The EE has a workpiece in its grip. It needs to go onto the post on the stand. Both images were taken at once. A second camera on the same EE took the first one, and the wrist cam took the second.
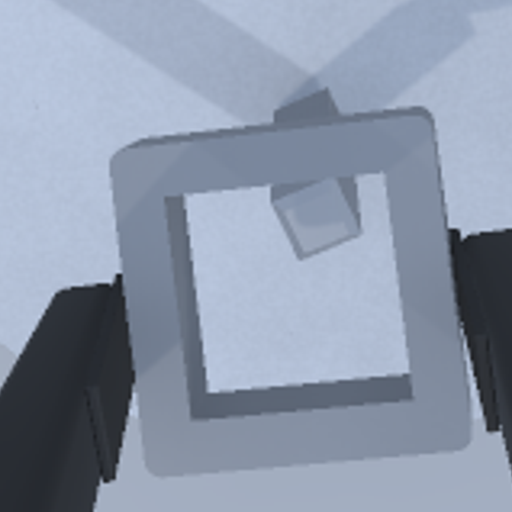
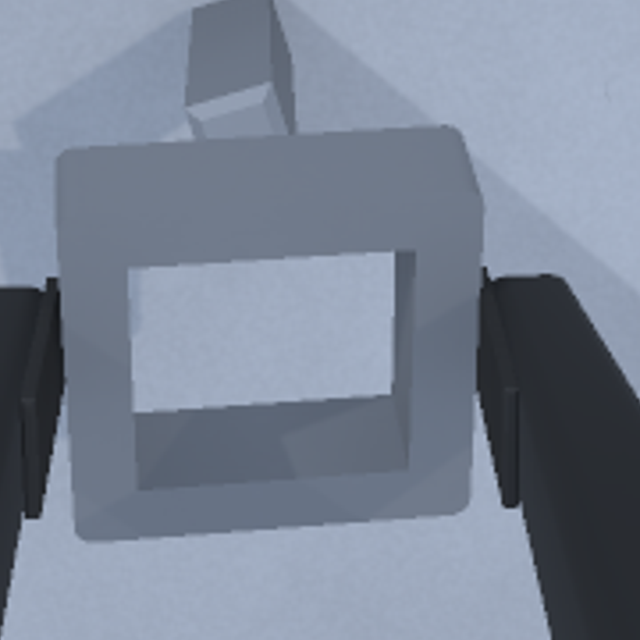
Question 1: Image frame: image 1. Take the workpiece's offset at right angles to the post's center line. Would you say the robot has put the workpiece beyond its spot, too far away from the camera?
No
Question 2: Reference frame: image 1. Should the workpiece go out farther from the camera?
Yes
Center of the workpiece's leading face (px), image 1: (298, 276)
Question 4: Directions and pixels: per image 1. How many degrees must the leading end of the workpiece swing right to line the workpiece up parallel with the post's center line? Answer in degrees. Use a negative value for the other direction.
-7
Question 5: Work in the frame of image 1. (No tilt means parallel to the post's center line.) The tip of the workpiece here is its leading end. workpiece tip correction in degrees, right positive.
-7
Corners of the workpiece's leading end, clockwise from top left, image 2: (53, 146), (463, 121), (450, 437), (72, 465)
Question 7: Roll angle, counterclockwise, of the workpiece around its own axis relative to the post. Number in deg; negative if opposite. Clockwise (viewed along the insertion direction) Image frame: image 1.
-16
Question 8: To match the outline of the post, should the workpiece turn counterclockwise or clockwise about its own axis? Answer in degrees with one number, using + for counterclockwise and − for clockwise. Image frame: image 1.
16
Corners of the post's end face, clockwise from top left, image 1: (284, 211), (329, 192), (349, 234), (304, 253)
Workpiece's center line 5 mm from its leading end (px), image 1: (291, 289)
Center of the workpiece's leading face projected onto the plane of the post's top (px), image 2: (260, 192)
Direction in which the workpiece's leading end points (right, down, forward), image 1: [0.12, 0.04, 0.99]
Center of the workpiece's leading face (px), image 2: (261, 298)
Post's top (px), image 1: (316, 223)
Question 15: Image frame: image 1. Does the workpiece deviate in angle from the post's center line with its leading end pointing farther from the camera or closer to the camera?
Farther
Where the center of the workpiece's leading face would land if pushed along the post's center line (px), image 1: (297, 186)
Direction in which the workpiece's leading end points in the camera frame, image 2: [-0.11, -0.47, 0.88]
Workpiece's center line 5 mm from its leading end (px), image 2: (268, 346)
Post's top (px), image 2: (241, 141)
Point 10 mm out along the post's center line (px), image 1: (318, 267)
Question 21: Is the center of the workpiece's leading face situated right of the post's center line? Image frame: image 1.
No
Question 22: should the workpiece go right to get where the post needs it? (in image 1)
yes
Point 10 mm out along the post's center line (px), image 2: (240, 187)
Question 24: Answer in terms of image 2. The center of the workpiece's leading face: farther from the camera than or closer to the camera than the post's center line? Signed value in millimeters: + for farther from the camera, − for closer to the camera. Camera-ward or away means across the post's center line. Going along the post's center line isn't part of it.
4.2
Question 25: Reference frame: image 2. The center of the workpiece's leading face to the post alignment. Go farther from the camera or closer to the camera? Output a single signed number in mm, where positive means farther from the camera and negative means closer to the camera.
-4.2
